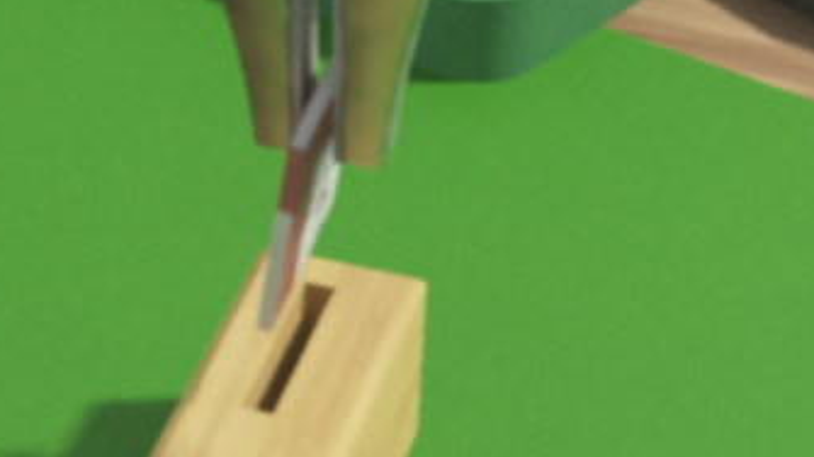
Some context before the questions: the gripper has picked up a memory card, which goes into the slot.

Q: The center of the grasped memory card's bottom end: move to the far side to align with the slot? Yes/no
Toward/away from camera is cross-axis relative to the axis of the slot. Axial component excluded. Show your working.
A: Lower end at (294, 265), slot at (289, 346)
Gap along the axis ≈ 12.1 mm
Pushed straight in, it lands at (293, 338)
Its miss has a component of 8.1 px to the far side
Scale that way ≈ 5.09 px/mm
Offset = 8.1 / 5.09 = 1.6 mm
Answer: no
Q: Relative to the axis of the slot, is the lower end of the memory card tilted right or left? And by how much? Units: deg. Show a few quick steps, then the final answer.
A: Lower end at (294, 265)
30 mm back along its center line: (327, 93)
If it were straight, that would be at (297, 66)
The difference has a component of 29.7 px right
At about 8.58 px/mm, that's 29.7 / 8.58 = 3.5 mm
Its rear end leans asin(3.5 / 30) = 7° that way, so its lower end points left
Answer: left, 7°
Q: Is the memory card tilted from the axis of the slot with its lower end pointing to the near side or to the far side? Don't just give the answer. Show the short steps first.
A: If it were straight, the memory card would be seen about 51° from end-on
It's seen about 42° from end-on
Its rear end leans 51 - 42 = 9° to the near side, so its lower end points to the far side
Answer: far side
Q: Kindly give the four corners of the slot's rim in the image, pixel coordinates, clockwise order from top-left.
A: (304, 281), (336, 287), (273, 415), (240, 407)
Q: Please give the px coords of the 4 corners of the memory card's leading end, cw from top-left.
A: (316, 198), (331, 204), (271, 334), (255, 328)
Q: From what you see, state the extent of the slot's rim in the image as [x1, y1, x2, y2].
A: [240, 281, 336, 415]
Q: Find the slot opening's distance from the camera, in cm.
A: 32.0 cm
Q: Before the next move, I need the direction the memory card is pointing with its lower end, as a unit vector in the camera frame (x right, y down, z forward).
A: [-0.08, 0.63, 0.77]
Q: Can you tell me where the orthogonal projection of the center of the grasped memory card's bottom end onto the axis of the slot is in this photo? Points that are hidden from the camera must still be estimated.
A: (290, 273)
